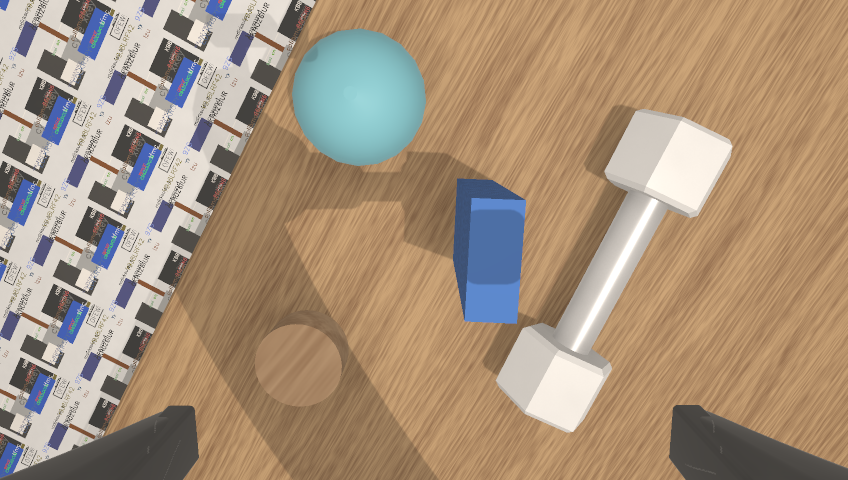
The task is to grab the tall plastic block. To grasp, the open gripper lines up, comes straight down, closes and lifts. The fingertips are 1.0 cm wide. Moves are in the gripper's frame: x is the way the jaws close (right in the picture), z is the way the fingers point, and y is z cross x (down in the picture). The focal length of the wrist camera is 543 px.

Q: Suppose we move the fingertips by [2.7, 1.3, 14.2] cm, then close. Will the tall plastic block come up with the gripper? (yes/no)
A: yes

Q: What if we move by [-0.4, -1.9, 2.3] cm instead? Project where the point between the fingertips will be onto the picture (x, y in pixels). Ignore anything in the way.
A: [418, 317]

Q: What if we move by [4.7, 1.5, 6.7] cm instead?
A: [568, 369]

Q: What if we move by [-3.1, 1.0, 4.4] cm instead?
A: [331, 386]
